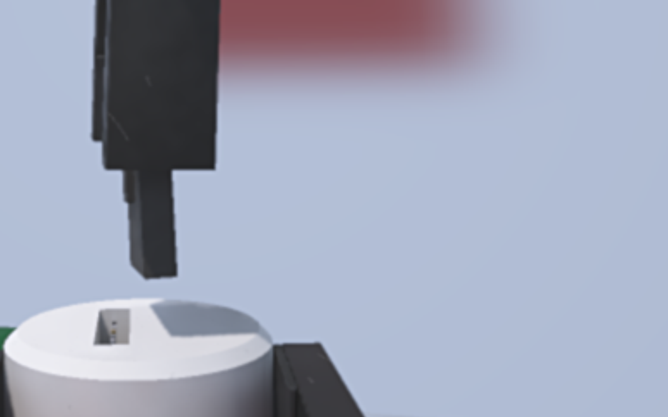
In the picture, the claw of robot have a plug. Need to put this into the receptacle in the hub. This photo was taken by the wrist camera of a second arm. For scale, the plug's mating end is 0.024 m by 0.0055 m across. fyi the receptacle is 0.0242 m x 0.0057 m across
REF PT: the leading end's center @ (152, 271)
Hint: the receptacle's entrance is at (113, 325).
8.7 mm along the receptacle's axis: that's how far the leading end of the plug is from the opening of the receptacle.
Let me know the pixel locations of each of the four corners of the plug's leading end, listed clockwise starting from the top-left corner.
(130, 266), (159, 264), (178, 277), (143, 280)
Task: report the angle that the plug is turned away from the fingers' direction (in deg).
10
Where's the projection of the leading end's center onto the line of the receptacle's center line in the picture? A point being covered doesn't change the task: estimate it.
(113, 272)
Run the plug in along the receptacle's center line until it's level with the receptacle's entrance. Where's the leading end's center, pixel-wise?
(152, 324)
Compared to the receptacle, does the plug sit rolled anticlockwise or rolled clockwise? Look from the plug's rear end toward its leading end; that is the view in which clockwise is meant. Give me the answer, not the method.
Anticlockwise
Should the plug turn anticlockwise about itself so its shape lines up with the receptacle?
No
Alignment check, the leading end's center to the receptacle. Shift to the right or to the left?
Left
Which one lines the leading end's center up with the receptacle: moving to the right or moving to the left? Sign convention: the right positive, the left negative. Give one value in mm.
-6.7
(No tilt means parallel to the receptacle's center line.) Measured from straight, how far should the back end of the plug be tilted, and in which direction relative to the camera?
5°, toward the camera
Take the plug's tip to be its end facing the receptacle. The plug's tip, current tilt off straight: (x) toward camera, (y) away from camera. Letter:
x
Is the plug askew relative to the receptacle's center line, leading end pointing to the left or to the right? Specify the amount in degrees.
2° right
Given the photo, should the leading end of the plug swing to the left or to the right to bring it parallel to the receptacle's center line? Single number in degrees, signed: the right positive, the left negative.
-2
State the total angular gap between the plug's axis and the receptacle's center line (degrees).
6
